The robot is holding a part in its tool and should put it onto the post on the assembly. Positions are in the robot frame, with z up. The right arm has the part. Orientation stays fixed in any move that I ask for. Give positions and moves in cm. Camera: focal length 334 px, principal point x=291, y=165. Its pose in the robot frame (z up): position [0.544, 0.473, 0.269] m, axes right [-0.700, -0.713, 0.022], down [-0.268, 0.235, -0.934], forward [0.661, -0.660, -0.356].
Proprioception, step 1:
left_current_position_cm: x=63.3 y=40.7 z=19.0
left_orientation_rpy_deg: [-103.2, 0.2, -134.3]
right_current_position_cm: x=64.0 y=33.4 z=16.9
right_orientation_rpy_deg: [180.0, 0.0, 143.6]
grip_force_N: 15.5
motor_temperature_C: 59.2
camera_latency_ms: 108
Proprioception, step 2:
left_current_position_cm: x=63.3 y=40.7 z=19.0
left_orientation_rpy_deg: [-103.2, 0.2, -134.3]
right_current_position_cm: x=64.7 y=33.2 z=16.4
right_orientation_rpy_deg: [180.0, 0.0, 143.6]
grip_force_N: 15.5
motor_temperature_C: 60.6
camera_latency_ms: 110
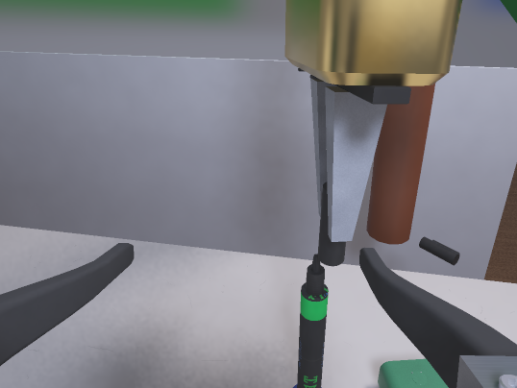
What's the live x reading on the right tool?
64.7 cm
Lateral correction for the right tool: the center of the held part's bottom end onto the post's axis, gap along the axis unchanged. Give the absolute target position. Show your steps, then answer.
Now at x=64.7 y=33.2 z=16.4
Move by x=1.0 y=0.2 z=0.0
x: 64.7 + 1.0 = 65.7
y: 33.2 + 0.2 = 33.4
z: 16.4 + 0.0 = 16.4
Answer: x=65.7 y=33.4 z=16.4
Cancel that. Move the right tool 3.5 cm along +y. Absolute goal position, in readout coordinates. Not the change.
x=64.7 y=36.7 z=16.4
